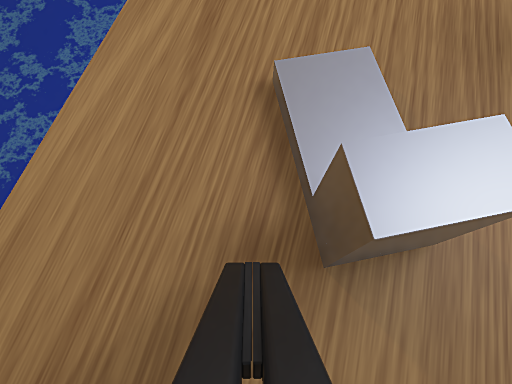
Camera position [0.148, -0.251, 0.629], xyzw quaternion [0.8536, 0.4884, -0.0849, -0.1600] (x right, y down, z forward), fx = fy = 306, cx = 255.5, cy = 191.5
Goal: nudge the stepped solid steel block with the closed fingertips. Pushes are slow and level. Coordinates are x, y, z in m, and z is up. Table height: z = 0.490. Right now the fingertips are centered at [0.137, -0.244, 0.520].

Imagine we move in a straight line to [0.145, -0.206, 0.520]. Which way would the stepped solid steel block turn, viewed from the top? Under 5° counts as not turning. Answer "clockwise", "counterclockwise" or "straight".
counterclockwise
